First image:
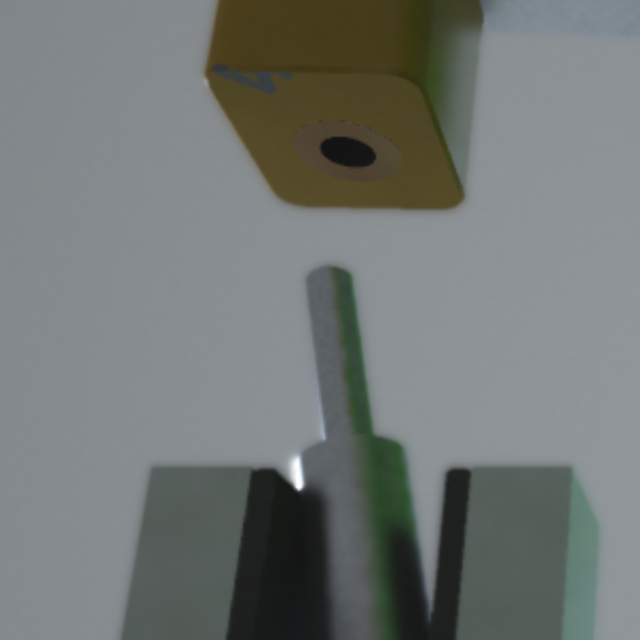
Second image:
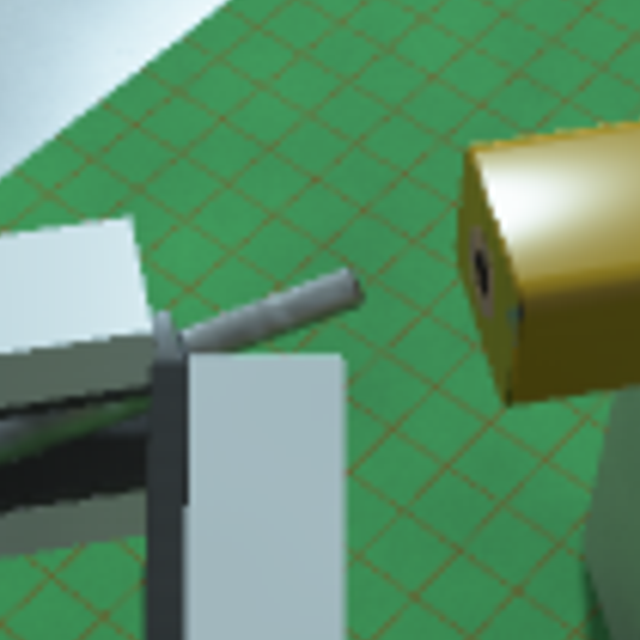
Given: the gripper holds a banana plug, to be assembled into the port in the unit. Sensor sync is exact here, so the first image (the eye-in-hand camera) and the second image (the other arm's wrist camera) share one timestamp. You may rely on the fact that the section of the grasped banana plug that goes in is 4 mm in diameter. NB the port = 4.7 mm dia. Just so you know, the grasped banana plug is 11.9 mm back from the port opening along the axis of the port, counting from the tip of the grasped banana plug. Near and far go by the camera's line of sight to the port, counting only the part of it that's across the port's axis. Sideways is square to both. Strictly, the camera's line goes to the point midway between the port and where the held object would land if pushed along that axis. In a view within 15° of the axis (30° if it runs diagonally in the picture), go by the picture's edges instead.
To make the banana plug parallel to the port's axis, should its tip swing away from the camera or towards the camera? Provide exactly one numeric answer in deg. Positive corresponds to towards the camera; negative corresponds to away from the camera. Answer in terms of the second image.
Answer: -8
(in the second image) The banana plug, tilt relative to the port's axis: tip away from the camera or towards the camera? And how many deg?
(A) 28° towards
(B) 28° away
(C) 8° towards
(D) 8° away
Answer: C
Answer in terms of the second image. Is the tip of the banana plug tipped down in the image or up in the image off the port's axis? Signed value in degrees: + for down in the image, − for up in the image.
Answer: -12
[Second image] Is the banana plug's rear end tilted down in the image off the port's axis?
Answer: yes
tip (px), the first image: x=328, y=274
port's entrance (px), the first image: x=348, y=152
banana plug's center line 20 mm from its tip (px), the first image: x=355, y=482
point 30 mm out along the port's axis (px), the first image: x=304, y=471
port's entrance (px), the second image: x=482, y=272
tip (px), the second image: x=359, y=285
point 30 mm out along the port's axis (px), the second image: x=172, y=319
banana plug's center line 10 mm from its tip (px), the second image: x=261, y=322
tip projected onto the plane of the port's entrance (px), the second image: x=481, y=266
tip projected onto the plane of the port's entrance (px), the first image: x=344, y=154
